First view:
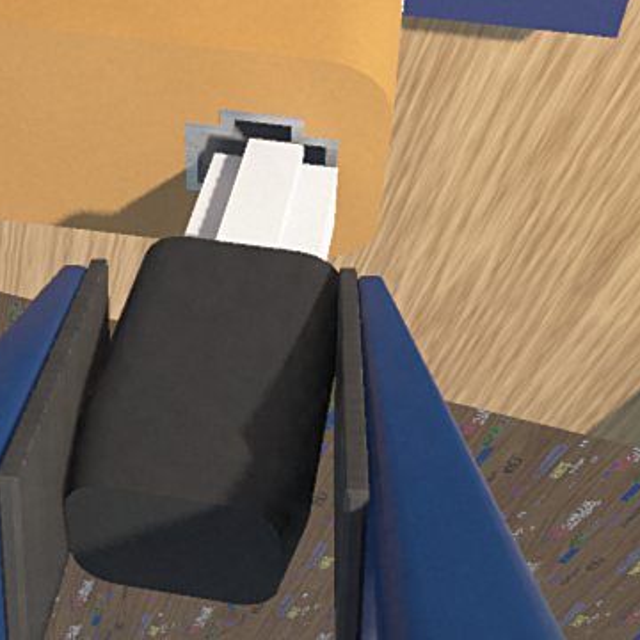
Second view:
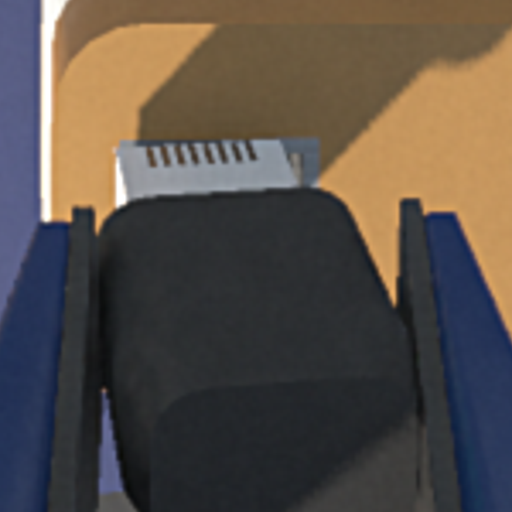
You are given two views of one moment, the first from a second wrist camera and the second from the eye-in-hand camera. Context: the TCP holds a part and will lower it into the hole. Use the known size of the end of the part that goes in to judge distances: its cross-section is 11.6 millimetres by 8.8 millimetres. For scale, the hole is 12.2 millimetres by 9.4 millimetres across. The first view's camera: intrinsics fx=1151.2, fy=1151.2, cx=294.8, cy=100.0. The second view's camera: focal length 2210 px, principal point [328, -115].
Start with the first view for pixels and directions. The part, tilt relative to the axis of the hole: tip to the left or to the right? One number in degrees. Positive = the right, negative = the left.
4

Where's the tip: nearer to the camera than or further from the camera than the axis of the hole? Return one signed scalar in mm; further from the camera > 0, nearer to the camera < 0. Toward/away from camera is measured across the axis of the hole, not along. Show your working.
The first view: tip at [275, 186], hole at [260, 165]
The second view: tip at [197, 186], hole at [218, 203]
Let g be the gap along the axis, d the offset away from the first view's camera, and s the offset to the right in the first view
s ≈ 1.8 mm
In the first view it looks 1.8 mm out along the axis: 0.74 g + 0.67 d - 0.01 s = 1.8
In the second view it looks -1.7 mm out along the axis: 0.25 g - 0.88 d - 0.4 s = -1.7
Solving: g = 1.2 mm, d = 1.4 mm
Answer: 1.4

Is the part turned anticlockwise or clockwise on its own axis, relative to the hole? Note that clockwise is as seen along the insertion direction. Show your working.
Across its tip, its midline runs from [215, 179] to [336, 194]
Matched to the hole, that would run from [215, 177] to [335, 196]
So it's rolled about 2° anticlockwise
Answer: Anticlockwise

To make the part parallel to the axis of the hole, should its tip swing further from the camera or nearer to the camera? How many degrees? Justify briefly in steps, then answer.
If it were straight, the part would be seen about 49° from end-on
It's seen about 39° from end-on
Its rear end leans 49 - 39 = 10° nearer to the camera, so its tip points further from the camera
Answer: 10 deg nearer
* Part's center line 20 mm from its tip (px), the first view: [232, 338]
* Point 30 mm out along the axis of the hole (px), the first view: [205, 451]
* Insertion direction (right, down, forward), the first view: [0.12, -0.69, 0.72]
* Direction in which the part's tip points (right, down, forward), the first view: [0.16, -0.55, 0.82]
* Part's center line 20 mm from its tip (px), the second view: [236, 311]
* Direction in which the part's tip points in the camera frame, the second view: [-0.18, -0.26, 0.95]
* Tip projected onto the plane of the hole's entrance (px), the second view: [196, 182]
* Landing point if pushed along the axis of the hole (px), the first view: [277, 178]

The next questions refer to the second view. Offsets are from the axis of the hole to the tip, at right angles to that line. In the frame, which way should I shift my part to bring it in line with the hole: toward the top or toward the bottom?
bottom

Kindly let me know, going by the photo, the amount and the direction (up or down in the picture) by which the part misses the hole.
Up, 1.6 mm
